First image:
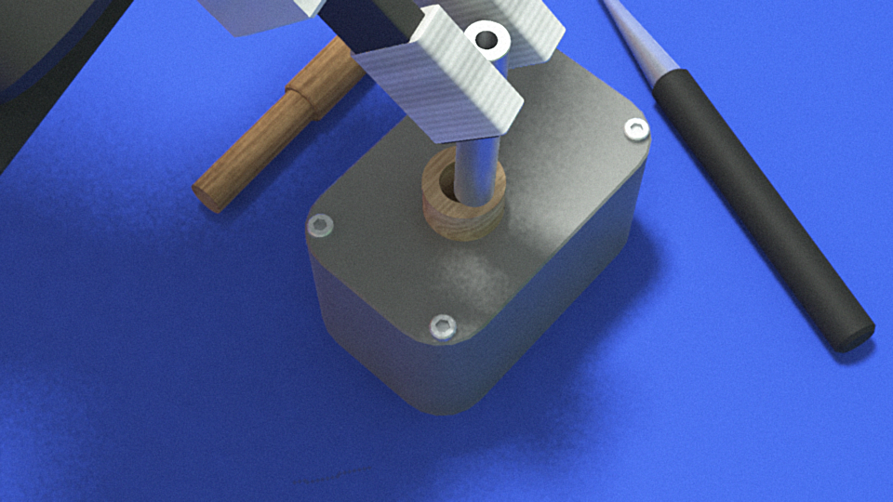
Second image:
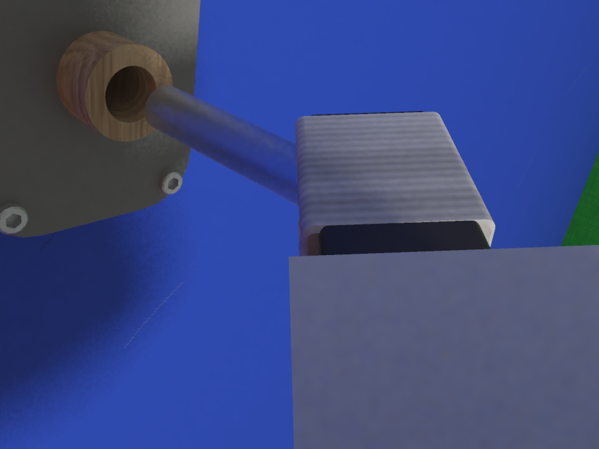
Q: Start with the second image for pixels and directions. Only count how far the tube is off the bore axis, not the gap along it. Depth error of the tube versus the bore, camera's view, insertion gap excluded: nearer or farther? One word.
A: farther
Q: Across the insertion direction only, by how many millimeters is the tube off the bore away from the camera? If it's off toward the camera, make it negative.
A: +4 mm
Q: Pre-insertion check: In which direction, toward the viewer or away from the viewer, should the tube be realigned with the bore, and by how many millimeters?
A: Toward the viewer, 4 mm
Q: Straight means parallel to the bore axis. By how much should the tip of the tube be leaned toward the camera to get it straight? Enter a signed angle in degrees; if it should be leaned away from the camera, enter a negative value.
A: -3°
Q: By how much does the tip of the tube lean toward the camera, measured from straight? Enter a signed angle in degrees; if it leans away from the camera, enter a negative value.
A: 3°
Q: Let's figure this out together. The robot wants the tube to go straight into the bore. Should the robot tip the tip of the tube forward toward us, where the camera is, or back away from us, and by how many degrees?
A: Back away from us, 3 degrees.
